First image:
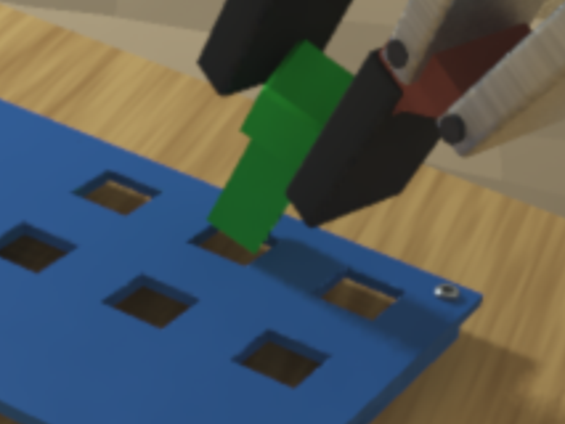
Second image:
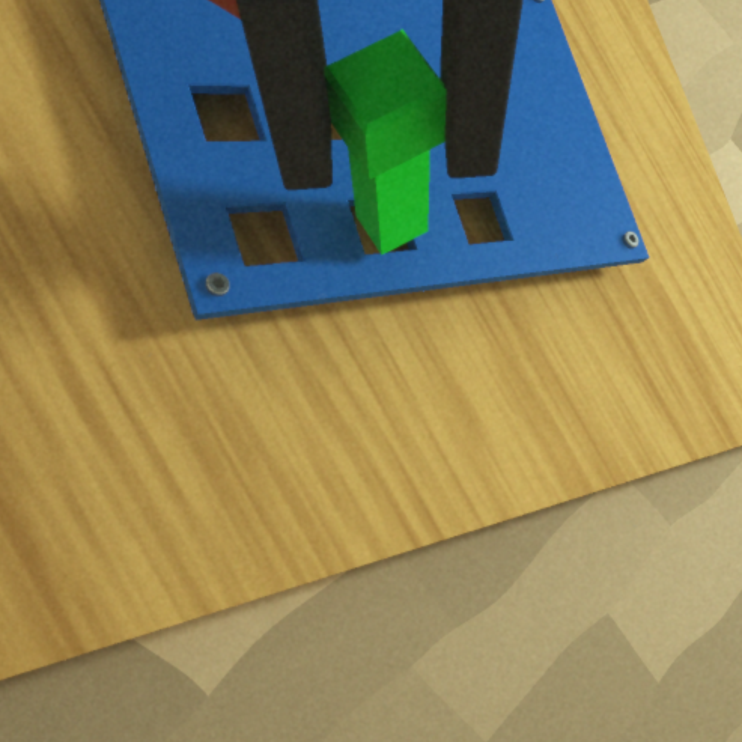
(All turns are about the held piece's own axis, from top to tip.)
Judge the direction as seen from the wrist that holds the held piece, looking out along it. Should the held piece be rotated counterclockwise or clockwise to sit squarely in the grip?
Clockwise
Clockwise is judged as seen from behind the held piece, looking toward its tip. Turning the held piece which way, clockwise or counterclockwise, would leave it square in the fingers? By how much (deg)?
Clockwise, 27°
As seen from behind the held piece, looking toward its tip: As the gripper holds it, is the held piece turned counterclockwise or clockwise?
Counterclockwise
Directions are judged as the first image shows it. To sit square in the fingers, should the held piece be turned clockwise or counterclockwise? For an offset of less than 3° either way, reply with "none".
Clockwise
